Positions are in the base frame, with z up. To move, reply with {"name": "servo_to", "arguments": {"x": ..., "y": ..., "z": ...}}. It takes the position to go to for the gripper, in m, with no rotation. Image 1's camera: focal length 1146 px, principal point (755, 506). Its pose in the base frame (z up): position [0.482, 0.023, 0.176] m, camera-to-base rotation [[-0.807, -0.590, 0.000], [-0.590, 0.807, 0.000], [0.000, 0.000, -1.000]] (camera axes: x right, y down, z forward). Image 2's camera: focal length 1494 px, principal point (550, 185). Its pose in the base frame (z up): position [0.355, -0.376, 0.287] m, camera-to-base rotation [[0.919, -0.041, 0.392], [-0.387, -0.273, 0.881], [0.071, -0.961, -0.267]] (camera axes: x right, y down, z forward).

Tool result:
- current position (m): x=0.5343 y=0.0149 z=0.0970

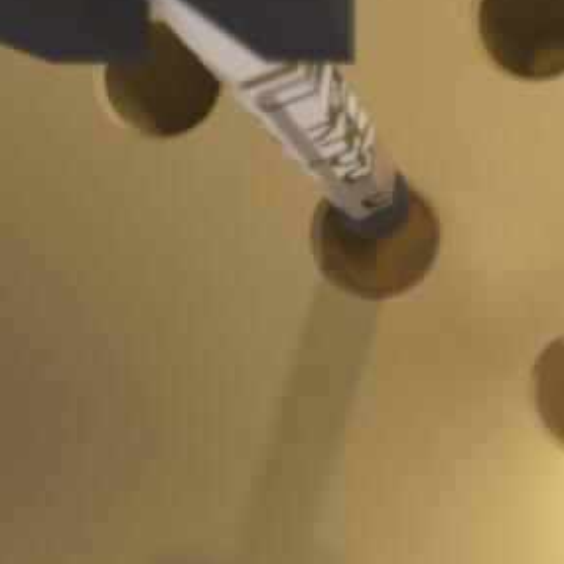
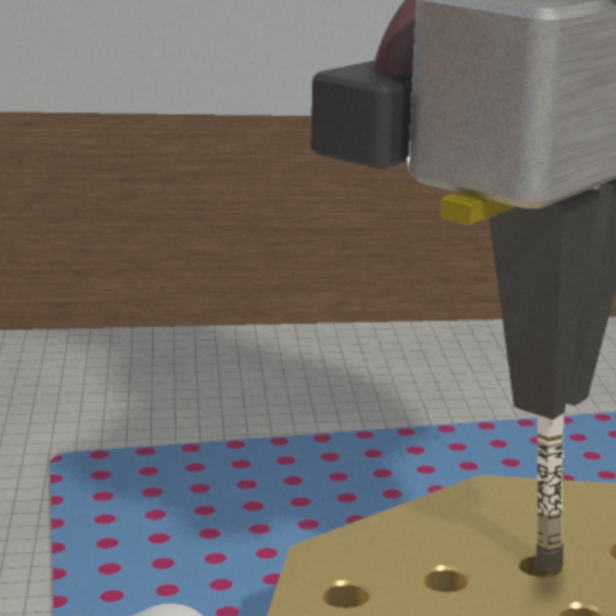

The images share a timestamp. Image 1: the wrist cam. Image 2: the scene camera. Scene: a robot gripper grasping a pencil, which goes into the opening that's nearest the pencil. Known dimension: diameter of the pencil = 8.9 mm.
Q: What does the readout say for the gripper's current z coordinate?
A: 0.0970 m
